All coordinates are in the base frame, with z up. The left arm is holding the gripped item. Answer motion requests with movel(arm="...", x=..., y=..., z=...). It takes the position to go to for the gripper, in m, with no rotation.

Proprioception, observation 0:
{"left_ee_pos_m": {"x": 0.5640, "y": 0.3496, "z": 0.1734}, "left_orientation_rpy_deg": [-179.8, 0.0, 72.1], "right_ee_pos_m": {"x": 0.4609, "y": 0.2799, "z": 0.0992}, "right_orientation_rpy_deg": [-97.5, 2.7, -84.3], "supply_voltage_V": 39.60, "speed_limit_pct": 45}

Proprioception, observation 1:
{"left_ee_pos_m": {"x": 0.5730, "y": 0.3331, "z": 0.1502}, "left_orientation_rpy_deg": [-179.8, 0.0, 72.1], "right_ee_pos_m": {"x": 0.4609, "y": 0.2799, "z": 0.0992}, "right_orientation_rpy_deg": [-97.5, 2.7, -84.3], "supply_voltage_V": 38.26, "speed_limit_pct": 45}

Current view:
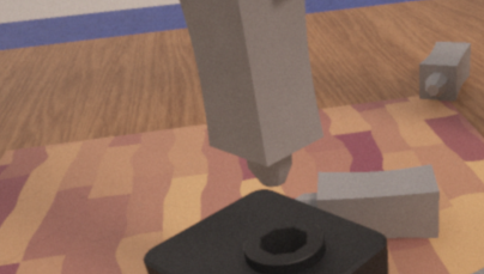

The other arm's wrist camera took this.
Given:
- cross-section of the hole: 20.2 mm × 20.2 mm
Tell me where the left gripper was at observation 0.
{"x": 0.5640, "y": 0.3496, "z": 0.1734}
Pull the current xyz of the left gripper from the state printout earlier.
{"x": 0.5730, "y": 0.3331, "z": 0.1502}
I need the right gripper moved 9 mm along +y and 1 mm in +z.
movel(arm="right", x=0.4609, y=0.2889, z=0.1002)
